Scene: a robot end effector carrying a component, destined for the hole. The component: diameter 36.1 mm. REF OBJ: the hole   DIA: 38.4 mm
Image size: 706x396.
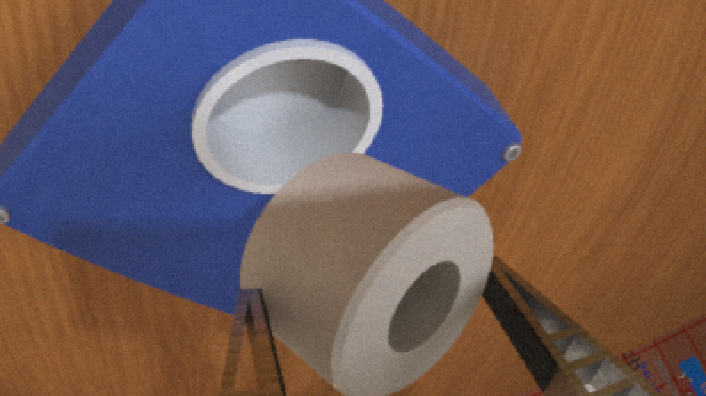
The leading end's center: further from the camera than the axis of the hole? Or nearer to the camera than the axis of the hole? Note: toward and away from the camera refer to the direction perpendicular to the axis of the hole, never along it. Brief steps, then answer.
Leading end at [324, 245], hole at [289, 127]
Gap along the axis ≈ 35.8 mm
Pushed straight in, it lands at [289, 119]
Its miss has a component of 7.9 px nearer to the camera
Scale that way ≈ 3.2 px/mm
Offset = 7.9 / 3.2 = 2.5 mm
=> nearer
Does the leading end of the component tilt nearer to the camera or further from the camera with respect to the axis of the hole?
further
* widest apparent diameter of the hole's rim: 167 px
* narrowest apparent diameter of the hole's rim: 121 px
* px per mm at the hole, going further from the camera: 3.2
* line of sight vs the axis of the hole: 43°
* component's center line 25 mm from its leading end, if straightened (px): [355, 364]
